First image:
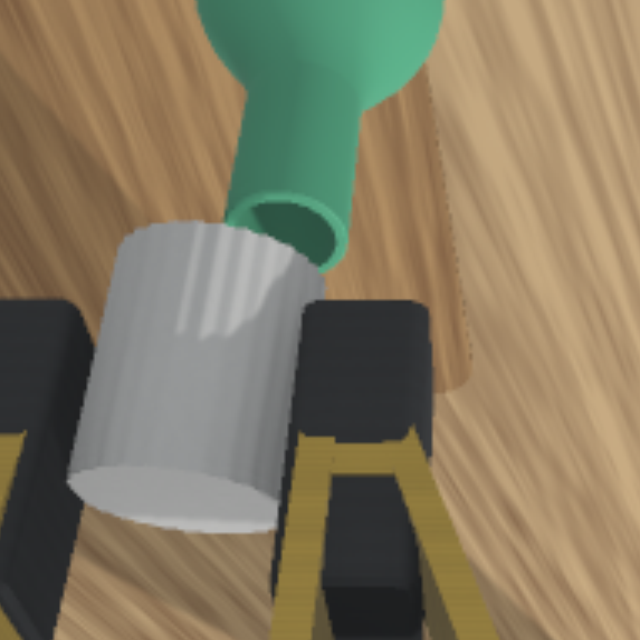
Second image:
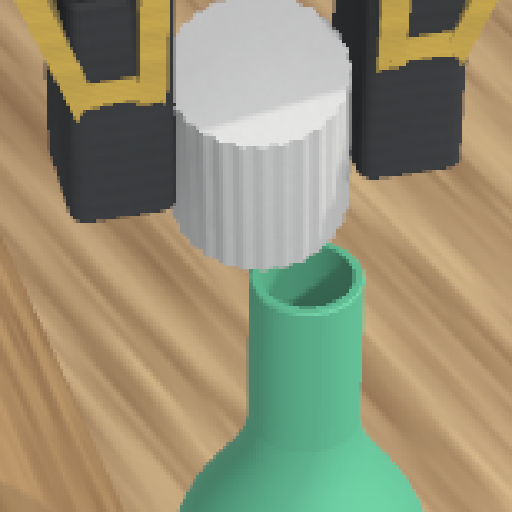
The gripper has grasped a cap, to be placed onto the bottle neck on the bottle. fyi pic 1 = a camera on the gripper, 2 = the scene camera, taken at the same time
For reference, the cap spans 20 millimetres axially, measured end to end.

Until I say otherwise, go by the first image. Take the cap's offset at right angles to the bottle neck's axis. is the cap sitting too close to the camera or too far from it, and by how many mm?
too close to the camera, 3 mm
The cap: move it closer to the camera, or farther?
Farther
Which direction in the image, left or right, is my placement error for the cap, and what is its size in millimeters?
Left, 5 mm
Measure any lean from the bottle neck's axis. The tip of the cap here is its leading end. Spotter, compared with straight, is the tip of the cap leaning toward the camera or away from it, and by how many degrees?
Toward the camera, 16°
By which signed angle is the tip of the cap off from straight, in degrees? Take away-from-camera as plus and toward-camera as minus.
-16°
